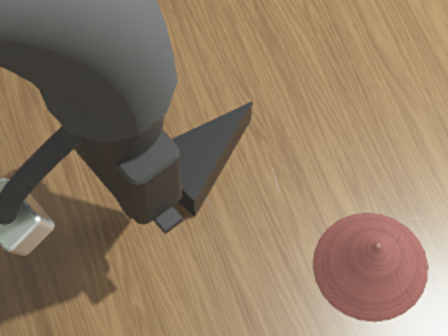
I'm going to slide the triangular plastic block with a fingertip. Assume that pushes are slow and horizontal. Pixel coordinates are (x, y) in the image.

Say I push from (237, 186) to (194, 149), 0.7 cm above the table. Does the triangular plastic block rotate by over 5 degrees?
Yes.
